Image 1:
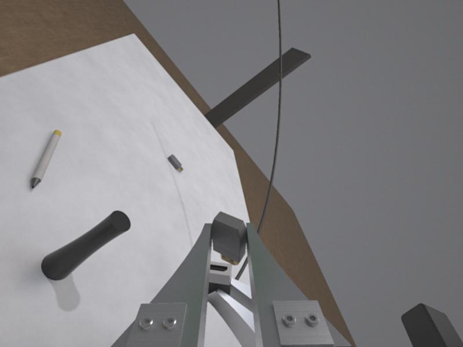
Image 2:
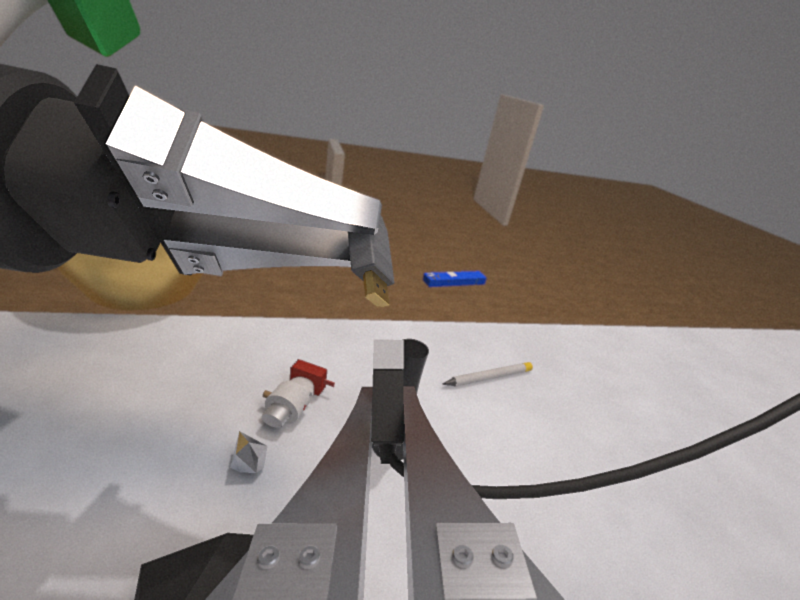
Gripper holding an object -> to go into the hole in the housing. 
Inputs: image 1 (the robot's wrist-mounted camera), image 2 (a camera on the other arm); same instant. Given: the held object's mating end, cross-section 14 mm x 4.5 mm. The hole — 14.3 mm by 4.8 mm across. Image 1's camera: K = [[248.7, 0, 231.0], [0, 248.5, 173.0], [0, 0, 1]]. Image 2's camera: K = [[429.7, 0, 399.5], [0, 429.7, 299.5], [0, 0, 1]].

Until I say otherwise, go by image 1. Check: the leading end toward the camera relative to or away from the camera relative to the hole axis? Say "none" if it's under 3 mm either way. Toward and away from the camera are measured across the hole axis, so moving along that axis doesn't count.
Toward

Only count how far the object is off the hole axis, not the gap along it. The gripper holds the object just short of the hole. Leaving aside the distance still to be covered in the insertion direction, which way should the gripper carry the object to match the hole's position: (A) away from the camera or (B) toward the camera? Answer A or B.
A

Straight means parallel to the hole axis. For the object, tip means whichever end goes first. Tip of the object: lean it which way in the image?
Left

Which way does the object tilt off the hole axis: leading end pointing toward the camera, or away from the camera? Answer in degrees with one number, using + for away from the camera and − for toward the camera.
+7.0

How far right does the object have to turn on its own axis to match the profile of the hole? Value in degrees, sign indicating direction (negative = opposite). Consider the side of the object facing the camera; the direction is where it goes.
+22.0

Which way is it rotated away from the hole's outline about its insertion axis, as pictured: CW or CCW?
CW

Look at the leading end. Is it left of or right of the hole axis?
Right

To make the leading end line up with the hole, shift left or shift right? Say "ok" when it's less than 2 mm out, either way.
Left
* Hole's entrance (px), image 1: (217, 267)
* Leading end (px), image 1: (229, 259)
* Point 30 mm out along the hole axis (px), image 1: (218, 236)
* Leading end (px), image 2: (376, 300)
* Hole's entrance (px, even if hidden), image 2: (388, 347)
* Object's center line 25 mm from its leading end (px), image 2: (369, 240)
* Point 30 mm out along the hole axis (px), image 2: (389, 272)
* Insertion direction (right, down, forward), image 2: [0.00, 0.93, -0.36]
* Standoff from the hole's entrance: 14.7 mm
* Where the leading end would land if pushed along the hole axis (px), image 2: (375, 340)
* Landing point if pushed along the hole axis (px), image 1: (228, 274)

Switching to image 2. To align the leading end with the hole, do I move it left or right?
Right

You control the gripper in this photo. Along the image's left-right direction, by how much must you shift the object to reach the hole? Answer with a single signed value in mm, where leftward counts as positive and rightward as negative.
-4.5 mm
